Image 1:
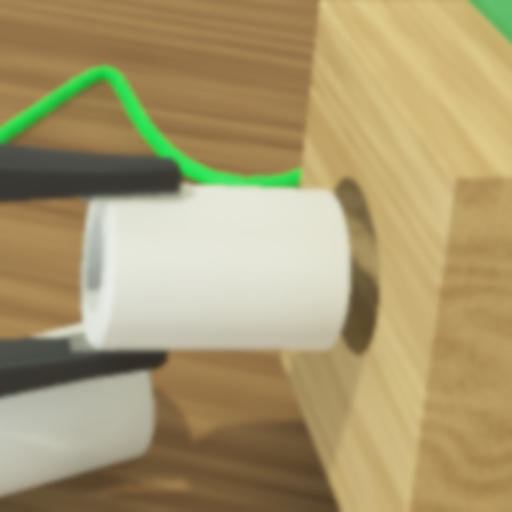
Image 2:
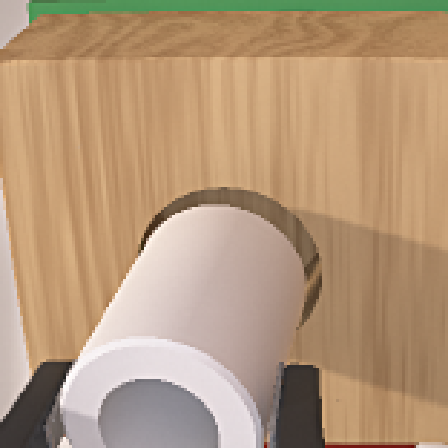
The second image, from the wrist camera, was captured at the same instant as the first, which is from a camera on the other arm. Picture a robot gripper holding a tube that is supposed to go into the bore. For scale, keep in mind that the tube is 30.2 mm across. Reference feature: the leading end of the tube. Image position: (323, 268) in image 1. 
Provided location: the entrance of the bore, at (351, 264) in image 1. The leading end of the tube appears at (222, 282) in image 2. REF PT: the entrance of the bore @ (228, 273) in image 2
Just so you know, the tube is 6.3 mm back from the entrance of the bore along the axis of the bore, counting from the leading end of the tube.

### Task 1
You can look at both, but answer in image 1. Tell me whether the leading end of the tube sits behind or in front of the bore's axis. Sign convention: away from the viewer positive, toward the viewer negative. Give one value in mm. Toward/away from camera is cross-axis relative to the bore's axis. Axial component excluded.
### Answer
-1.3

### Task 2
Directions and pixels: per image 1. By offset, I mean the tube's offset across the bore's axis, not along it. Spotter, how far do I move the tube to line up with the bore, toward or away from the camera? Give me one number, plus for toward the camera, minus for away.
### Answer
-1.3 mm

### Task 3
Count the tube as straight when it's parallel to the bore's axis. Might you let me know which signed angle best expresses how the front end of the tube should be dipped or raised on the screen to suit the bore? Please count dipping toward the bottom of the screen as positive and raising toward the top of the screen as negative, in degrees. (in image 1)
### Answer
-4°

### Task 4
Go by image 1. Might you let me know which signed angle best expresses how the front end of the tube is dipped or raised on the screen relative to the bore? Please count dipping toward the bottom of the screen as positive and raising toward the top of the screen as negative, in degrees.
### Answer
+4°

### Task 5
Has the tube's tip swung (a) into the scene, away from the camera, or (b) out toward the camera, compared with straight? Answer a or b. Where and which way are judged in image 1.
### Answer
a
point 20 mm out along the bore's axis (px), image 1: (254, 269)
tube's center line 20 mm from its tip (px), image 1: (225, 266)
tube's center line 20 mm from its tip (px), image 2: (197, 340)
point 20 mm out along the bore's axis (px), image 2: (214, 328)
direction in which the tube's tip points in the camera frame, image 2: [0.08, -0.44, 0.89]
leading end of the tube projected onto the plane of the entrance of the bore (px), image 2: (226, 266)
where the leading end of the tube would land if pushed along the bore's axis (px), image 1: (353, 267)

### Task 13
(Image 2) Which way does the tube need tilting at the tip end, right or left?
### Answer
Left
